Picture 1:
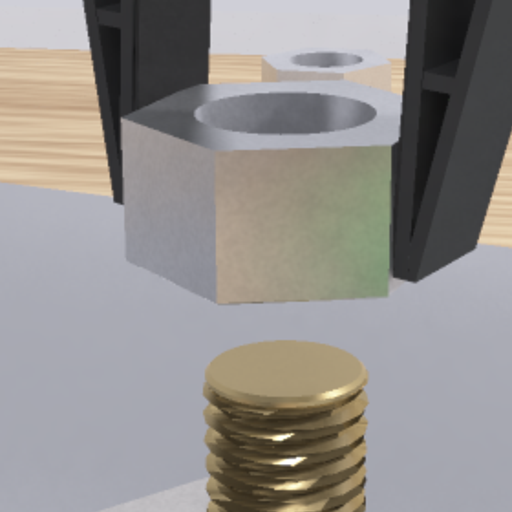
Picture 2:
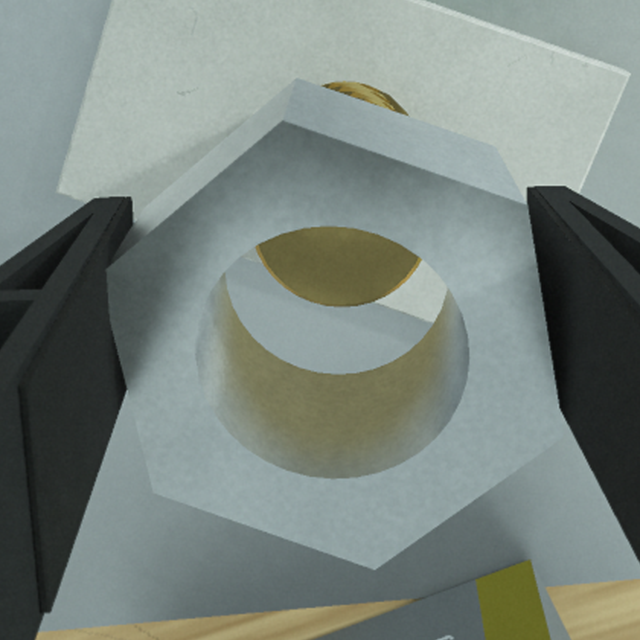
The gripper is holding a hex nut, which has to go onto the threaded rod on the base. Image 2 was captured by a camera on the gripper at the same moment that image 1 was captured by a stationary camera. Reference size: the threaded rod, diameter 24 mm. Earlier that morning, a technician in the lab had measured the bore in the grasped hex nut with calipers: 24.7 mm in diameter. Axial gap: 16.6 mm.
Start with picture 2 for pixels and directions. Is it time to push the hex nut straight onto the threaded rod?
Yes. It's lined up and straight, so guide it straight on.
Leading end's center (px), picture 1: (285, 255)
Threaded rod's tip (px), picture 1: (285, 367)
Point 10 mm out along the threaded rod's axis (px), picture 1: (285, 301)
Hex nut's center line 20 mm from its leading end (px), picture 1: (285, 115)
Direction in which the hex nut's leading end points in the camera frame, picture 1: [0.01, 0.94, 0.33]
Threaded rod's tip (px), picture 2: (339, 224)
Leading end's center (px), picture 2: (335, 271)
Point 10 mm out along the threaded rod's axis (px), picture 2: (337, 252)
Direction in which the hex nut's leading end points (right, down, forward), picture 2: [0.08, -0.22, 0.97]
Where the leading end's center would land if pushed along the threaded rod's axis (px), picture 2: (339, 222)
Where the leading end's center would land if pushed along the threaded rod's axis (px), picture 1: (286, 366)
